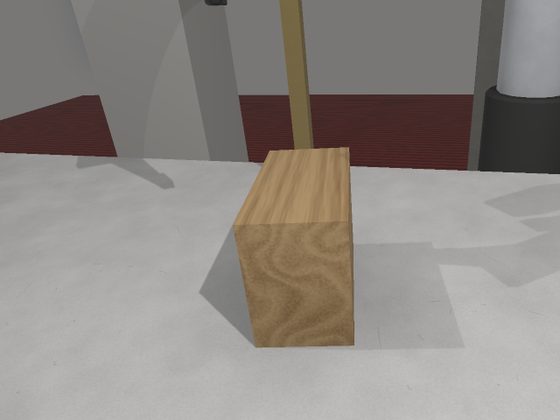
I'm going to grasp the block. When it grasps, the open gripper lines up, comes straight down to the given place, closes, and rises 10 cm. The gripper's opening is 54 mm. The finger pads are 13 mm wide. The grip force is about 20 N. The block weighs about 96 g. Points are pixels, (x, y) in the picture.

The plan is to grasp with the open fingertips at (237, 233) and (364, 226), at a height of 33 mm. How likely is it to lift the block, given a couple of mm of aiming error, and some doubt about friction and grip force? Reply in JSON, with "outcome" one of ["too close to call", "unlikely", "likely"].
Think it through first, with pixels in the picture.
Way in: clear.
The fingers overlap it by 22 mm from their tips.
Width at the pads: 38 mm
Once gripped, the pads press on it head-on.
Weight: about 96 g
Center of mass: (307, 237), 3 mm horizontally from the middle of where it's gripped
The pads can hold that.
Answer: {"outcome": "likely"}
